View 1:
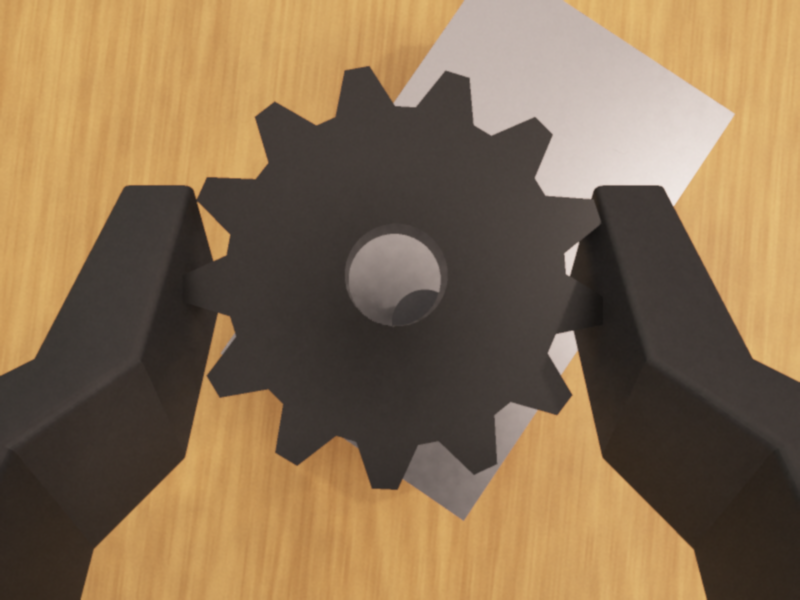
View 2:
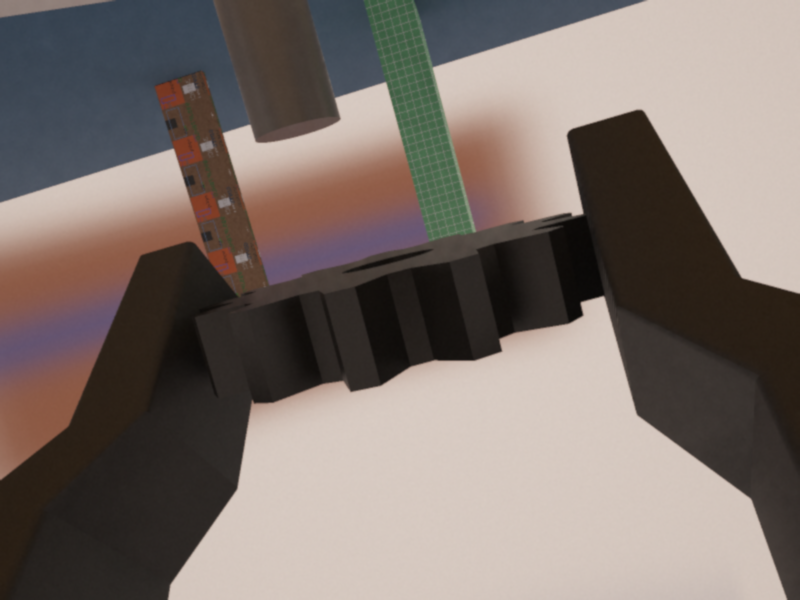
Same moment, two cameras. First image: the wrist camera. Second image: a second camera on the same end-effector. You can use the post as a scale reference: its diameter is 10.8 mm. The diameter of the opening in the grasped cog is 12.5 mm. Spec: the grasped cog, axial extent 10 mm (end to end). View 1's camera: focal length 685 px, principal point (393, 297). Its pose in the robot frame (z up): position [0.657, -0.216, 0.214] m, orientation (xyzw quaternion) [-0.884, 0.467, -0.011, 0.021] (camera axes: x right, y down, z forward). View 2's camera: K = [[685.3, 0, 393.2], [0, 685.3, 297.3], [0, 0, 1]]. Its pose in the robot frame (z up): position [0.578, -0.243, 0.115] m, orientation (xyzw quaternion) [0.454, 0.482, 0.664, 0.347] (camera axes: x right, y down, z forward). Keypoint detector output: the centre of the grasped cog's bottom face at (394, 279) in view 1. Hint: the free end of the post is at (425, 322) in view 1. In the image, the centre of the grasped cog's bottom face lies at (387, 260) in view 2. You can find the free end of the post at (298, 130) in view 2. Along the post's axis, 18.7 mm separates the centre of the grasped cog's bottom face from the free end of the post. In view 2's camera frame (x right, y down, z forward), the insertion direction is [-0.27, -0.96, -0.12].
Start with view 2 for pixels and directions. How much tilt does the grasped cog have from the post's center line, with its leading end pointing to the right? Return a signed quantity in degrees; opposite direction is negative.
1
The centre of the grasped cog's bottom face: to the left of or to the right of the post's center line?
Right
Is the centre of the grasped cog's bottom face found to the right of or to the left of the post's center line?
Right
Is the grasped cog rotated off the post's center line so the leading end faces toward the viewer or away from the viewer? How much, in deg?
0°
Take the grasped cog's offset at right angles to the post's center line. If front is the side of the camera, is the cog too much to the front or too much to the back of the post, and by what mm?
Too much to the back, 3.9 mm.
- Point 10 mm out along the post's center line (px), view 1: (428, 321)
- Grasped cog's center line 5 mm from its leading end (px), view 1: (395, 277)
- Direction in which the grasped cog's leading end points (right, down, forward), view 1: [-0.02, 0.03, 1.00]
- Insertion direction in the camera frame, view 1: [0.00, 0.05, 1.00]
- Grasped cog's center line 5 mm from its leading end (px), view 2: (397, 297)
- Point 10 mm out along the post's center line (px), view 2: (321, 209)
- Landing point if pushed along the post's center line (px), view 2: (348, 121)
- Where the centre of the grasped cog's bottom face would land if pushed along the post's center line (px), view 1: (394, 288)
